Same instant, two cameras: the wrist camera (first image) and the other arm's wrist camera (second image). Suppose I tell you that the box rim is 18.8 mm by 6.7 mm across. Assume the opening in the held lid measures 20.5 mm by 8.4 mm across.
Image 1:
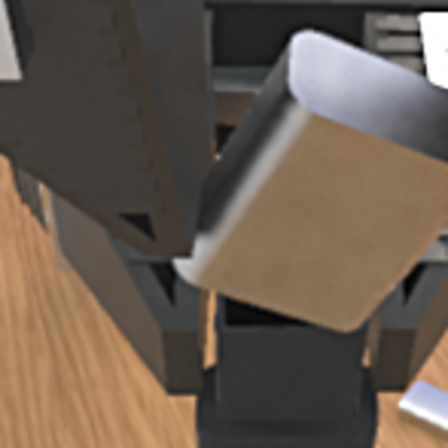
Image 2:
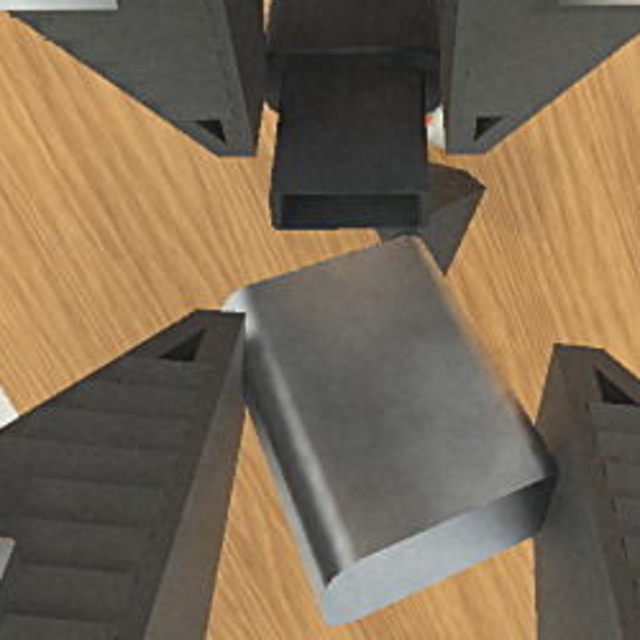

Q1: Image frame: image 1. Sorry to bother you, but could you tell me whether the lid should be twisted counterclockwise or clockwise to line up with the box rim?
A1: Counterclockwise
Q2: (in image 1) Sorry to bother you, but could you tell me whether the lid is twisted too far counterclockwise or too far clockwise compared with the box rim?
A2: Clockwise
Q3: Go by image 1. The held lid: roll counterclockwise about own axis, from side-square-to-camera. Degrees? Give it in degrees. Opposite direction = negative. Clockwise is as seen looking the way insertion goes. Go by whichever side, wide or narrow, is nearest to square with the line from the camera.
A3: 25
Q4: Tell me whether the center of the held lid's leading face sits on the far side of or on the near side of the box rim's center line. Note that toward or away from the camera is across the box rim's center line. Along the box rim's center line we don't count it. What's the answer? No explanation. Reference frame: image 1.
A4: near side
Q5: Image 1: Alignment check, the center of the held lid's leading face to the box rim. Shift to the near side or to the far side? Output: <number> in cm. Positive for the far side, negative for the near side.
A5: 0.18
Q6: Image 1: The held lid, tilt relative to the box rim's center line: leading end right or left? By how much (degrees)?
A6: left, 24°
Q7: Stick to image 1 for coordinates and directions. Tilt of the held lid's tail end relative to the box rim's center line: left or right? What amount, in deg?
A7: right, 24°
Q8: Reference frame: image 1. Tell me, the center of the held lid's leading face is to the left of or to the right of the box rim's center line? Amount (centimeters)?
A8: left, 0.25 cm
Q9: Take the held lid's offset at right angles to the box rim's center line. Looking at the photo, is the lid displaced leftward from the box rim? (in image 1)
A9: Yes
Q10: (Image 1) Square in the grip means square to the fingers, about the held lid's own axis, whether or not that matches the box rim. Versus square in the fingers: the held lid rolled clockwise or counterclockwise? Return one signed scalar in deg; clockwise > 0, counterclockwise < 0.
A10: -1
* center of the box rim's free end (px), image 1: x=291, y=306
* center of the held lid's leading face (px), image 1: x=271, y=269
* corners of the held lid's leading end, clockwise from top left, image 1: x=181, y=199, x=362, y=261, x=362, y=339, x=169, y=279
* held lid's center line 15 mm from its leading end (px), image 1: x=330, y=192
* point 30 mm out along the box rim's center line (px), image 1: x=299, y=140
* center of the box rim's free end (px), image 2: x=350, y=211
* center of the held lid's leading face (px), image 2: x=325, y=292
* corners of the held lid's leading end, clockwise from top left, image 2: x=218, y=291, x=424, y=226, x=417, y=292, x=223, y=358
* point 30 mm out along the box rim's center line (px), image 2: x=343, y=462
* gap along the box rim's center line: 1.00 cm
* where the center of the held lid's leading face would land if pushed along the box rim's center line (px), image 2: x=328, y=221
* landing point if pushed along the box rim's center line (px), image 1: x=270, y=318
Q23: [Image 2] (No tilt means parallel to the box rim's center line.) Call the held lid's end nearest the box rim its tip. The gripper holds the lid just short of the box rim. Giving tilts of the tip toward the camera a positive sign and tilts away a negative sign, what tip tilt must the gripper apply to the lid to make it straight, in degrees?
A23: +2°
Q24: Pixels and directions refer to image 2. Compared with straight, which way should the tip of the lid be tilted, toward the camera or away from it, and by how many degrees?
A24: Toward the camera, 2°
